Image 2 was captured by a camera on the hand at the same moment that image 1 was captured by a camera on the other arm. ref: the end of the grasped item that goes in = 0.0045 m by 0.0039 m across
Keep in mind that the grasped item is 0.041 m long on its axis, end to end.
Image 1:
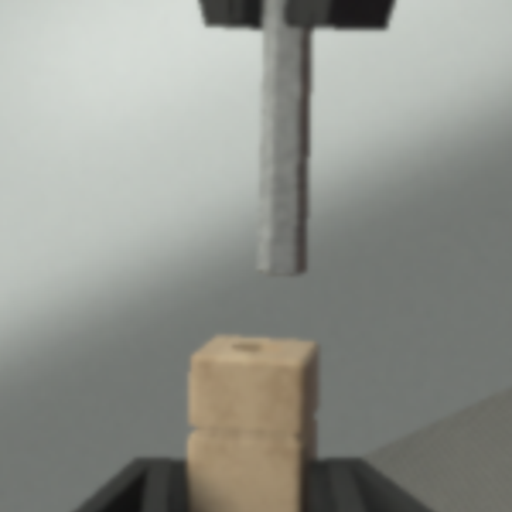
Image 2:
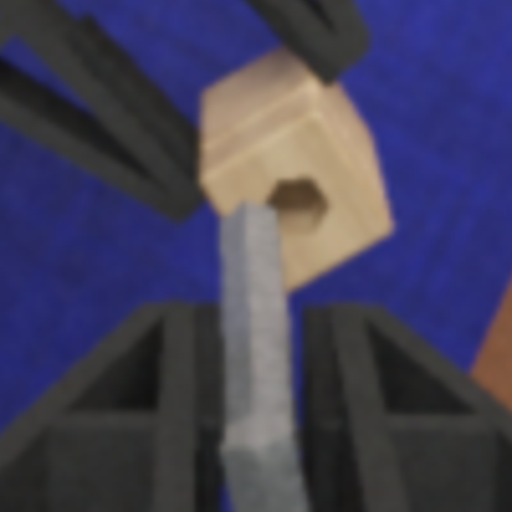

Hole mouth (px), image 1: (257, 347)
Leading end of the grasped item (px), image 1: (281, 272)
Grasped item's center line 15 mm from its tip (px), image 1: (286, 107)
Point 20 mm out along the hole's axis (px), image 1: (262, 132)
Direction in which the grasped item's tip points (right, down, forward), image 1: [-0.03, 1.00, 0.04]
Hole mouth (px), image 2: (296, 206)
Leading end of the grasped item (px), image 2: (251, 229)
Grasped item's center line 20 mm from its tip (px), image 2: (256, 338)
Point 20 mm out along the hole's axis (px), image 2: (308, 307)
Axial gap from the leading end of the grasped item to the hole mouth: 7 mm
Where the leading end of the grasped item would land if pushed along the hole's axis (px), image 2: (249, 195)
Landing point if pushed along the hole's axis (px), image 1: (279, 354)
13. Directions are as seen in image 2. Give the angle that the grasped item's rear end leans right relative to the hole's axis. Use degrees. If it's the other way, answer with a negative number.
0
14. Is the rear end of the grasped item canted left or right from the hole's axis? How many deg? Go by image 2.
0 deg
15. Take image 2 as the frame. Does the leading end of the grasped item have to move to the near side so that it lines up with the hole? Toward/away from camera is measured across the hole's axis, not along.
No
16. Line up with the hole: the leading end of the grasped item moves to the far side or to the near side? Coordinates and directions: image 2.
Far side
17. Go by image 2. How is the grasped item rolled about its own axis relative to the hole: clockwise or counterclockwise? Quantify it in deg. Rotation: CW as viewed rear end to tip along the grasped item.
Clockwise, 20 deg
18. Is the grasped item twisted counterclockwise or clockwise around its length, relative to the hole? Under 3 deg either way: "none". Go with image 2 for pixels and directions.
Clockwise
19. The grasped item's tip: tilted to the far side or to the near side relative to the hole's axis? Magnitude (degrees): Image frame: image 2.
0 deg
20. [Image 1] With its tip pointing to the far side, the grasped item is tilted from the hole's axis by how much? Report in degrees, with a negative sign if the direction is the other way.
0
